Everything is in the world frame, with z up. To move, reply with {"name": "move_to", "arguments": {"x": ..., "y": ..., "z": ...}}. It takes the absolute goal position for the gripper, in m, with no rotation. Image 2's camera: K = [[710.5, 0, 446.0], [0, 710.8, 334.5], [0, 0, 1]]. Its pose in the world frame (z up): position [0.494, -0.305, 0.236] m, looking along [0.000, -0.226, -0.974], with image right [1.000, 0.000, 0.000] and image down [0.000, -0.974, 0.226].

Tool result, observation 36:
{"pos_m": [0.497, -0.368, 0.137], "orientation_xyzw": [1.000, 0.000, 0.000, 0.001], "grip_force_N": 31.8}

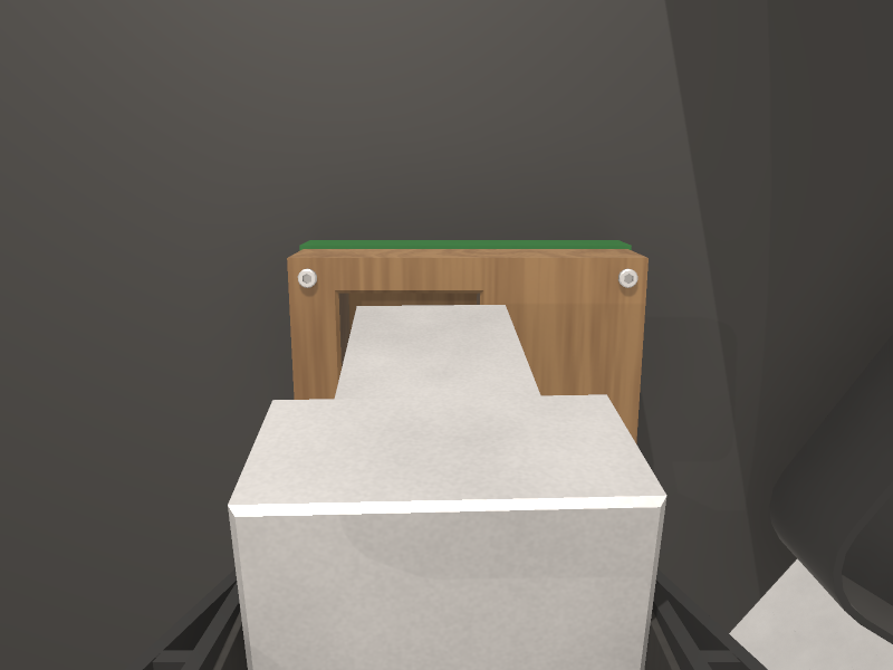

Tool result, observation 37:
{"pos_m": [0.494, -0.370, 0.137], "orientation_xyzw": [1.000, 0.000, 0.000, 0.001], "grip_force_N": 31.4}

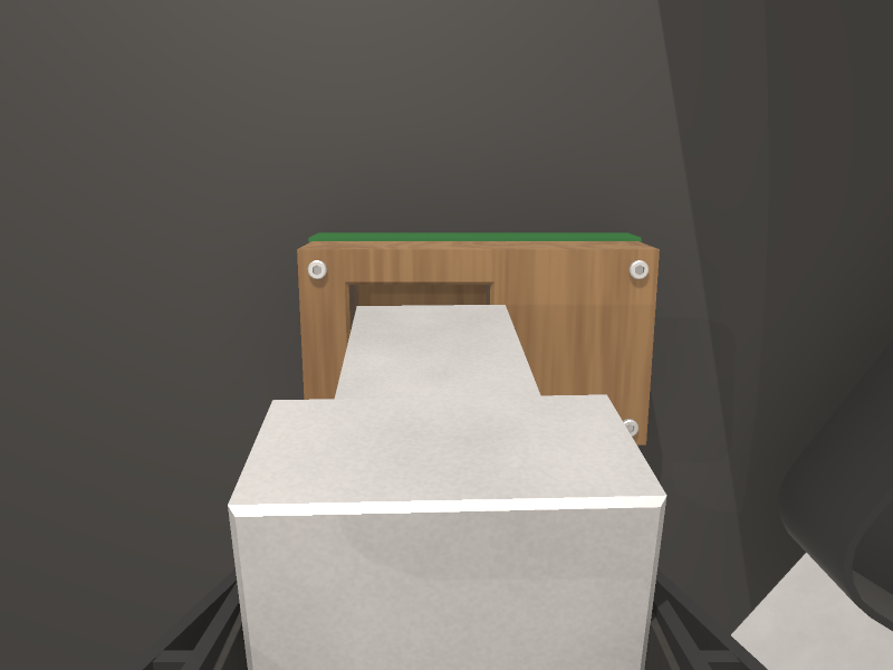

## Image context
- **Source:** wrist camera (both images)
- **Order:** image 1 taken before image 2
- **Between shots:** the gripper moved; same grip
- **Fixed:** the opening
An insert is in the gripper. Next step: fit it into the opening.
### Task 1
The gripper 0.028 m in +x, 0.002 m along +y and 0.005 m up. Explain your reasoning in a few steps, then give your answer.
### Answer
Now at [0.494, -0.370, 0.137]
Move by [0.028, 0.002, 0.005]
x: 0.494 + 0.028 = 0.522
y: -0.370 + 0.002 = -0.368
z: 0.137 + 0.005 = 0.142
=> {"name": "move_to", "arguments": {"x": 0.522, "y": -0.368, "z": 0.142}}
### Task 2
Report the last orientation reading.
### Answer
[1.000, 0.000, 0.000, 0.001]
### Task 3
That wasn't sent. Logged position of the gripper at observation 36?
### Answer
[0.497, -0.368, 0.137]
